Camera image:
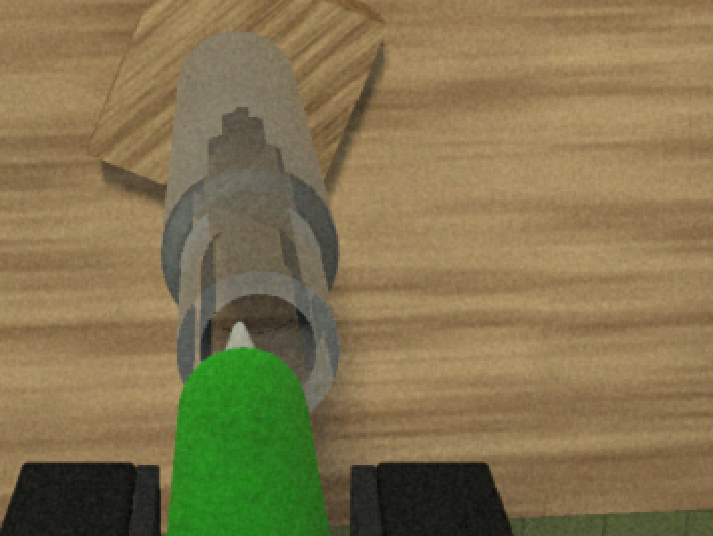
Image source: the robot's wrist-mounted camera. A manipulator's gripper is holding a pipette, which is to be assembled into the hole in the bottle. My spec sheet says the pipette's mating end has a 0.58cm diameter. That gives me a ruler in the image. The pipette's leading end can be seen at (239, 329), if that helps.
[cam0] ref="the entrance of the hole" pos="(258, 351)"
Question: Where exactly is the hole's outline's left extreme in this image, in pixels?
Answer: (200, 355)

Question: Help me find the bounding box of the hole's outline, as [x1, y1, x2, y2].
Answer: [200, 294, 316, 408]

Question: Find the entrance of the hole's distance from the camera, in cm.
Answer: 13.6 cm

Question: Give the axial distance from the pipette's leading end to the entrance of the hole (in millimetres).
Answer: 3 mm

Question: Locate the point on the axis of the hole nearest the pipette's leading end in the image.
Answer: (259, 363)

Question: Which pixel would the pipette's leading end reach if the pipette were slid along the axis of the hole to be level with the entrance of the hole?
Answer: (238, 317)

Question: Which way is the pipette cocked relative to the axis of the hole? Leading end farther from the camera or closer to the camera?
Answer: farther

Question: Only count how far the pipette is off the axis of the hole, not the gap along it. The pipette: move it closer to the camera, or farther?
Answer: Farther
